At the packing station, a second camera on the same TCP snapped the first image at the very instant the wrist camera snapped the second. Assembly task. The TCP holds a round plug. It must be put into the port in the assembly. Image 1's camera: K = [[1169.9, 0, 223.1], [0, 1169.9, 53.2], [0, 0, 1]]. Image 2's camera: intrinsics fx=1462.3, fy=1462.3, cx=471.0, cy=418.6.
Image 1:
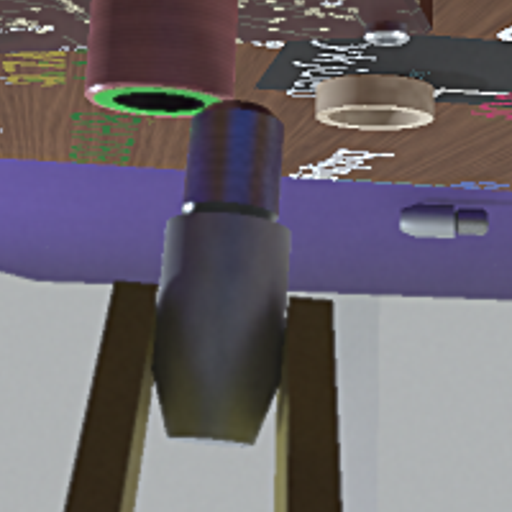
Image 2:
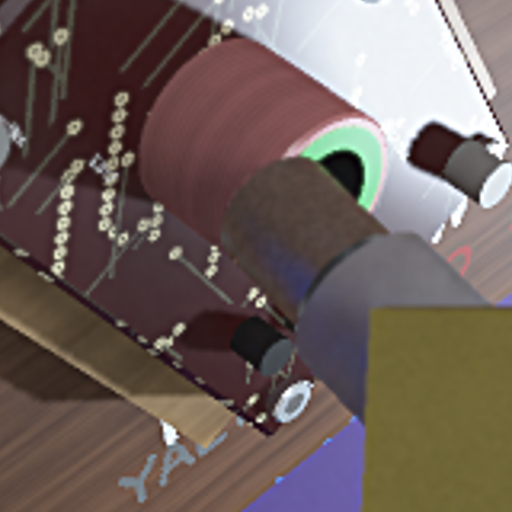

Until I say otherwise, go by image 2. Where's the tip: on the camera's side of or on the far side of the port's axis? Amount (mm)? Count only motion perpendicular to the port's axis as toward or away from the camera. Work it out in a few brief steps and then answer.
Image 2: tip at (262, 197), port at (321, 203)
Image 1: tip at (238, 111), port at (159, 102)
Let g be the gap along the axis, d the offset away from image 2's camera, and s the offset downward in image 2
s ≈ 2.6 mm
In image 2 it looks -4.4 mm out along the axis: 0.85 g + 0.52 d - 0.01 s = -4.4
In image 1 it looks 9.3 mm across the axis (right is positive): -0.87 d - 0.5 s = 9.3
Solving: g = 2.3 mm, d = -12.2 mm
Answer: camera's side, 12.2 mm

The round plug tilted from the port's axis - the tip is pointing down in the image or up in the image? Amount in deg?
up, 8°

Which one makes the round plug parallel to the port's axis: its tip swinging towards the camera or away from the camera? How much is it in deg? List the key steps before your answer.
If it were straight, the round plug would be seen about 57° from end-on
It's seen about 56° from end-on
Its tail end leans 57 - 56 = 1° towards the camera, so its tip points away from the camera
Answer: towards, 1°
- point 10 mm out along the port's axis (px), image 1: (154, 182)
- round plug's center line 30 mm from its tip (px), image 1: (216, 374)
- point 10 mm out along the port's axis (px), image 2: (398, 259)
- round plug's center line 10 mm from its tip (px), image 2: (333, 270)
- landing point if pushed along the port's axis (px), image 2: (242, 183)
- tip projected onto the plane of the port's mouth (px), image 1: (239, 91)

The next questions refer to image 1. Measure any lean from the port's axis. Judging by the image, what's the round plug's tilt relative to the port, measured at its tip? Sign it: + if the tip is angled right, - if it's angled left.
3°

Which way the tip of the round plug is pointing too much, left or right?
It points too much to the right.
